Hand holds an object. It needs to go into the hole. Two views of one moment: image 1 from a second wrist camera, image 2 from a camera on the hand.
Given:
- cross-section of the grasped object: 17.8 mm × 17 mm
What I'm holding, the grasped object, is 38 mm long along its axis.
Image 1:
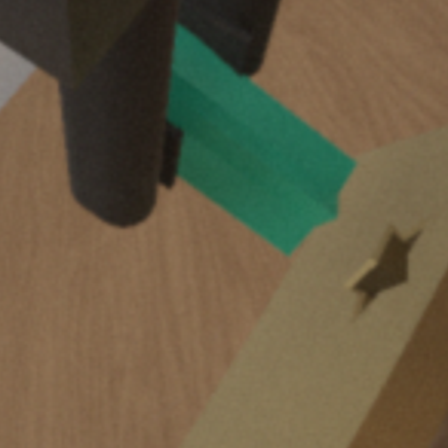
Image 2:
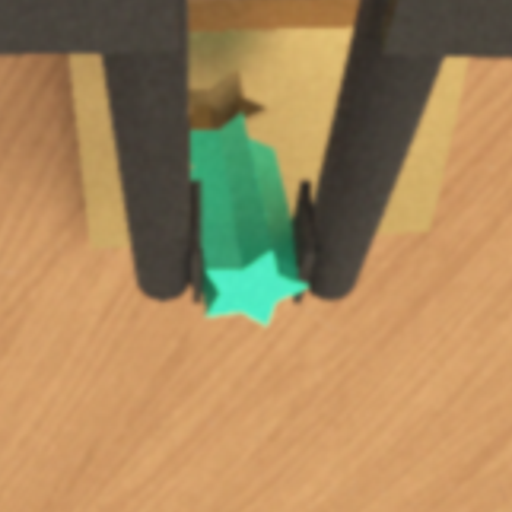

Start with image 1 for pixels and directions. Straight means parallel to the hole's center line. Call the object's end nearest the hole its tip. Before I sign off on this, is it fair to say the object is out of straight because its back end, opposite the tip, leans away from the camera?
No
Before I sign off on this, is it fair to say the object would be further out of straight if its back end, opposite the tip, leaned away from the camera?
No
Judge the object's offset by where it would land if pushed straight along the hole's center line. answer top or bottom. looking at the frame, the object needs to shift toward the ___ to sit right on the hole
bottom
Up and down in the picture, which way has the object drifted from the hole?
Up
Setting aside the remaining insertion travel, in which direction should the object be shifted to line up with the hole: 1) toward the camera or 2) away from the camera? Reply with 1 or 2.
2
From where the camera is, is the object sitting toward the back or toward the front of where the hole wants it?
front
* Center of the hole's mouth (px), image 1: [384, 266]
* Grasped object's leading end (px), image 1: [317, 206]
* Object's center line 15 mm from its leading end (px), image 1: [243, 150]
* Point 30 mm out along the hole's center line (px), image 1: [239, 159]
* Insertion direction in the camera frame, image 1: [0.80, 0.59, 0.11]
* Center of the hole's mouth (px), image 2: [219, 112]
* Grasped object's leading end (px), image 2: [226, 150]
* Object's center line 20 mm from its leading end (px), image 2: [239, 219]
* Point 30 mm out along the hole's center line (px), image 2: [233, 214]
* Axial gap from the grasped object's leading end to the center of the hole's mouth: 16 mm
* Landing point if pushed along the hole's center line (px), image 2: [219, 98]
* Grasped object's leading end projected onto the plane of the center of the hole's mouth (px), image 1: [395, 264]
